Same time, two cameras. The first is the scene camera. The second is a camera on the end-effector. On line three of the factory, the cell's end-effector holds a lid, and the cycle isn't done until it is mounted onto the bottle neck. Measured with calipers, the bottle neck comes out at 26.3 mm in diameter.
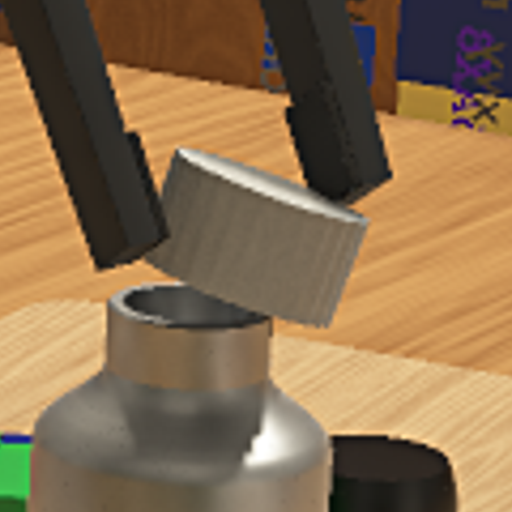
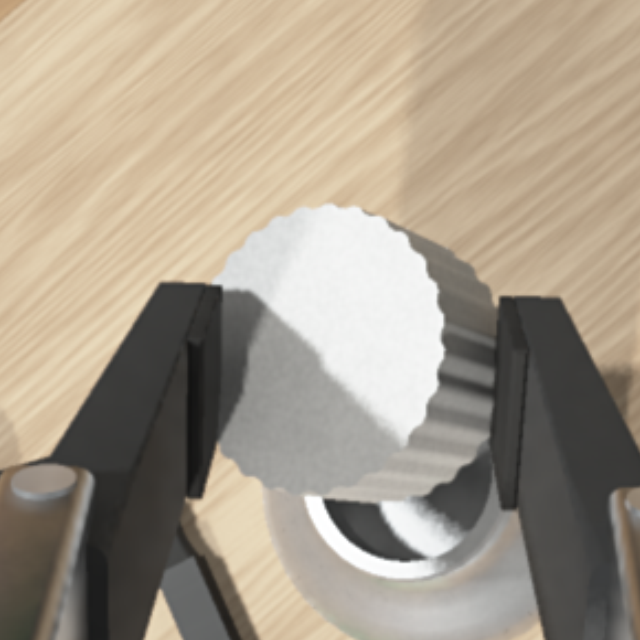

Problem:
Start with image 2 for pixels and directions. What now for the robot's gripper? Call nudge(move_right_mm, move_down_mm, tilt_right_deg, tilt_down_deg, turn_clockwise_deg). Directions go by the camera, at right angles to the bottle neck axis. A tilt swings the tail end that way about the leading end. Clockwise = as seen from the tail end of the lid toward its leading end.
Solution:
nudge(1.2, 12.1, 18, 2, 0)
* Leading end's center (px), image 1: (233, 289)
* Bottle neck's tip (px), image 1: (190, 303)
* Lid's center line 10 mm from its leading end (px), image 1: (256, 228)
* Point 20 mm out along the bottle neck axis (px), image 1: (198, 180)
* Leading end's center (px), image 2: (386, 367)
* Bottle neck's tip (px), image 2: (403, 471)
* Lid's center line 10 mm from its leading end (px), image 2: (345, 355)
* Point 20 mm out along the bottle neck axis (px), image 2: (373, 464)
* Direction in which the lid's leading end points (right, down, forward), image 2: [0.46, 0.21, 0.86]
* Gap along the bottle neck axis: 5.6 mm
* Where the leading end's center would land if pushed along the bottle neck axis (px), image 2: (394, 372)
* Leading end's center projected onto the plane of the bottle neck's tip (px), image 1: (231, 324)
